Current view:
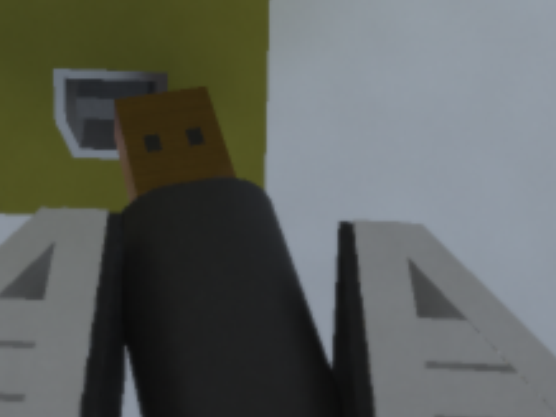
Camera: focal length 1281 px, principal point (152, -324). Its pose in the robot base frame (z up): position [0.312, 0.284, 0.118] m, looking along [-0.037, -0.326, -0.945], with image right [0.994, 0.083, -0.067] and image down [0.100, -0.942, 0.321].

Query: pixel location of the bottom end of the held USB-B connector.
(159, 122)

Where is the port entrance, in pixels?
(111, 114)

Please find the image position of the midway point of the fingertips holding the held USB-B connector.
(228, 298)

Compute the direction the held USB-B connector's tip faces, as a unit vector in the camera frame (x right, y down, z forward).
[-0.20, -0.42, 0.89]

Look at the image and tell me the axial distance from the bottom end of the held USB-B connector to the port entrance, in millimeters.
3.5

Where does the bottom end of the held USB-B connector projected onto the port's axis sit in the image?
(107, 140)

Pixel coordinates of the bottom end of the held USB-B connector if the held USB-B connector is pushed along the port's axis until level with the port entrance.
(162, 97)

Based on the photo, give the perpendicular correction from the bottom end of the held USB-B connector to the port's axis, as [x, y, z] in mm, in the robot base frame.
[-4.4, -2.5, 0.0]

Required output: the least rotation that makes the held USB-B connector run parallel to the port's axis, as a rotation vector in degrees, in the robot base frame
[-5, -16, 0]

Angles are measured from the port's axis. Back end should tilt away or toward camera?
toward

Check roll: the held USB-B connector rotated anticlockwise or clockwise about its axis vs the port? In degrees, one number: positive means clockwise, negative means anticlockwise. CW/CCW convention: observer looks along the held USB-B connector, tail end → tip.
0

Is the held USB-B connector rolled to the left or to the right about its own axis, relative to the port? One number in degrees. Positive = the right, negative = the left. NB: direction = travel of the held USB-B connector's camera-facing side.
0

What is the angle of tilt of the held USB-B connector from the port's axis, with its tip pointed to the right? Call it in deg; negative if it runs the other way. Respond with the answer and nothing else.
-16

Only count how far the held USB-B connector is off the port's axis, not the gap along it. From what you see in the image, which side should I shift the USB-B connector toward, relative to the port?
The left

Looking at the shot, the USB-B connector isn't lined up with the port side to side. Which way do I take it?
Left

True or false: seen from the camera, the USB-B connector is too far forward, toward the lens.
True

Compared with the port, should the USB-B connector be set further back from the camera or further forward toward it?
Further back

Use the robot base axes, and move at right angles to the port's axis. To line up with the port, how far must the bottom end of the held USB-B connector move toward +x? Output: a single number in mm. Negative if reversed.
-4.4

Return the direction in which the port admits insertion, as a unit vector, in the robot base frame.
[0.00, 0.00, -1.00]

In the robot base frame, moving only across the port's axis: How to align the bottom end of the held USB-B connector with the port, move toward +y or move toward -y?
-y

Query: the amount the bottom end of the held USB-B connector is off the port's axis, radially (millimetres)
5.1
